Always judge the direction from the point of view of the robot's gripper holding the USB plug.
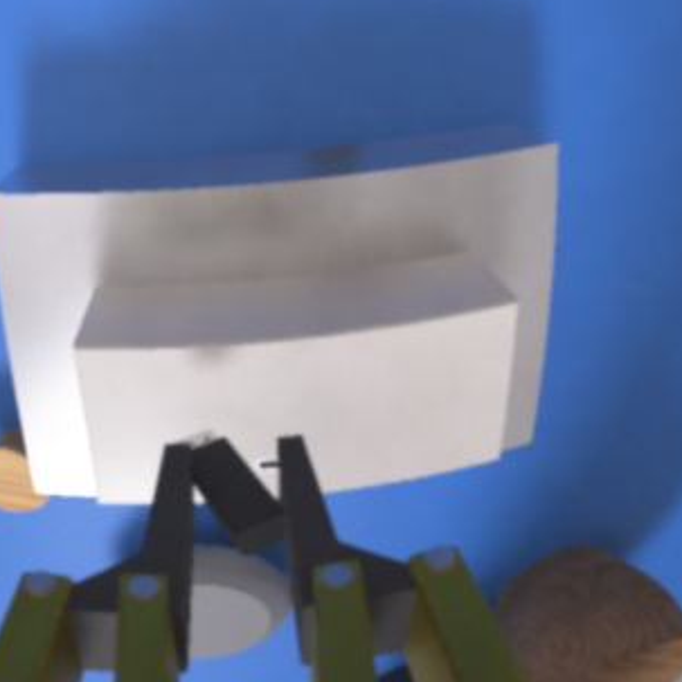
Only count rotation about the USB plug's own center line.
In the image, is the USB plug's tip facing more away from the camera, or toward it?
Away
